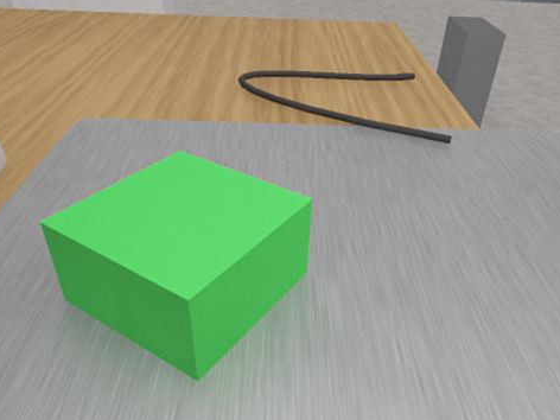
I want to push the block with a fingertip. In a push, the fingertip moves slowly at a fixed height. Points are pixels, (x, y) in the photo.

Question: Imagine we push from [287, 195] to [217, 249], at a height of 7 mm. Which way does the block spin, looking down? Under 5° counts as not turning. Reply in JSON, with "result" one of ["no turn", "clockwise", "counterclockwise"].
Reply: {"result": "no turn"}
